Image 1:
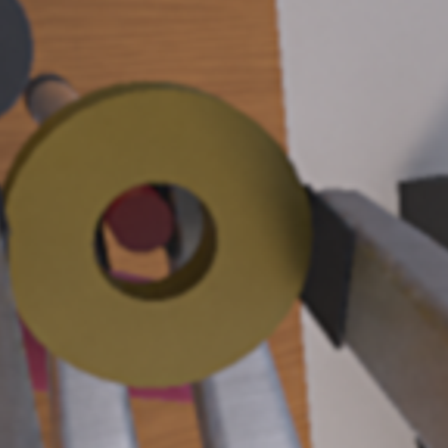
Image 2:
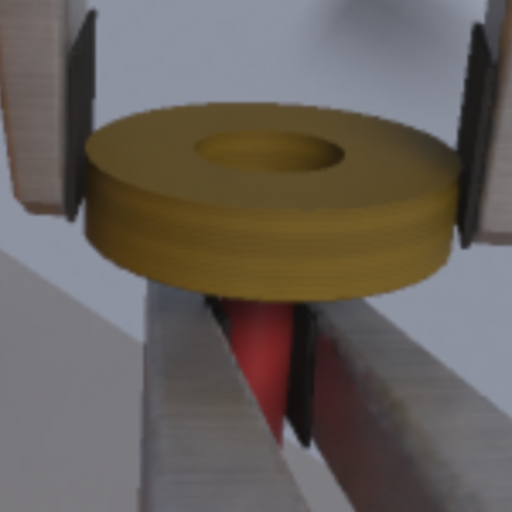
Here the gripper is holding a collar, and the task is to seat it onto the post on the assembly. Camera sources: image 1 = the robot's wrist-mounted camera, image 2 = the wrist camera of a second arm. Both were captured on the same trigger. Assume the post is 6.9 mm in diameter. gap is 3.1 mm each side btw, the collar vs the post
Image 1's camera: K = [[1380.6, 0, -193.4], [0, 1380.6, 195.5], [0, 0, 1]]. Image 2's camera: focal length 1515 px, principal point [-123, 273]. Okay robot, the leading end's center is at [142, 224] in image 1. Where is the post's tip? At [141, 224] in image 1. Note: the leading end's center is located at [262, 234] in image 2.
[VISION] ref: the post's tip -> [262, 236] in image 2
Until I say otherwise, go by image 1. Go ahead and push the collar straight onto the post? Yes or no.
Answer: Yes. It's lined up and straight, so push it straight on.
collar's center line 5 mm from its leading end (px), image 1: [150, 235]
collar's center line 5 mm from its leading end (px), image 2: [266, 182]
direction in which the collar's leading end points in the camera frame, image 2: [0.02, 0.93, 0.37]
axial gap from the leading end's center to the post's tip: 0.2 mm
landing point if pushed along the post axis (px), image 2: [262, 236]
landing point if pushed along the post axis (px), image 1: [141, 224]
